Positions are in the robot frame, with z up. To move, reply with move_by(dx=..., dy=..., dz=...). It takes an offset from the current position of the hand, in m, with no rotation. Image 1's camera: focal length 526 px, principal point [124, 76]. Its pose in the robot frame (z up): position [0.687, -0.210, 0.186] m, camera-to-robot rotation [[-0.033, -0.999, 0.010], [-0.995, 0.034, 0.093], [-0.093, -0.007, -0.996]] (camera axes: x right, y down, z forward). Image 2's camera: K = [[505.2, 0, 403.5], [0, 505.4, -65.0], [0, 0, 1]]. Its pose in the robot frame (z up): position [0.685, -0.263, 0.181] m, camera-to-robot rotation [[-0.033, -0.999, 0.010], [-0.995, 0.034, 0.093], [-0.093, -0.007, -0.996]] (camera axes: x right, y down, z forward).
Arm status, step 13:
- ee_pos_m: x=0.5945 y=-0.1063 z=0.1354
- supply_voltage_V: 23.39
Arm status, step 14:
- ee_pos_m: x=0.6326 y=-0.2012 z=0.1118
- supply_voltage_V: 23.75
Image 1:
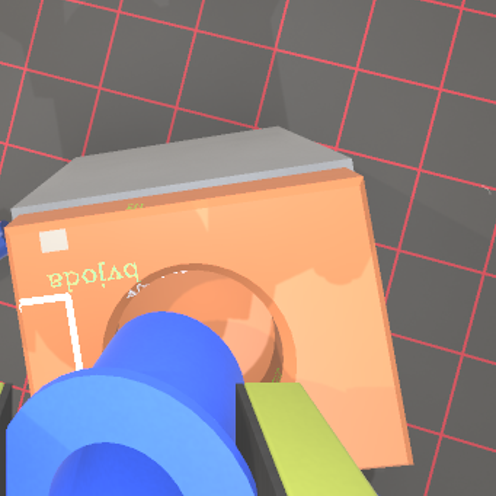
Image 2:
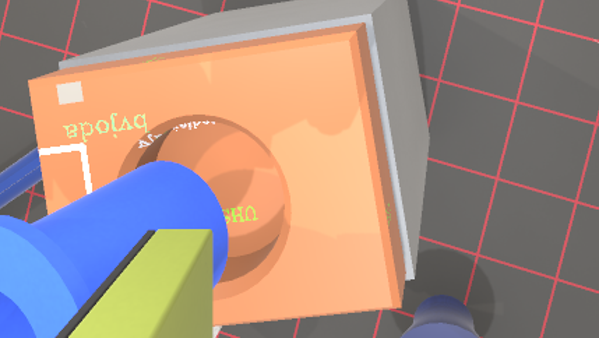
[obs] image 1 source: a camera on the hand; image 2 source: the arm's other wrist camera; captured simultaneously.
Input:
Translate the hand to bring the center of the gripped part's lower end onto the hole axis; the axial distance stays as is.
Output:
move_by(dx=0.0032, dy=-0.0050, dz=0.0000)
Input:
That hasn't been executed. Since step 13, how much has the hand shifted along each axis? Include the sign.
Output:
x=0.0381 y=-0.0949 z=-0.0236
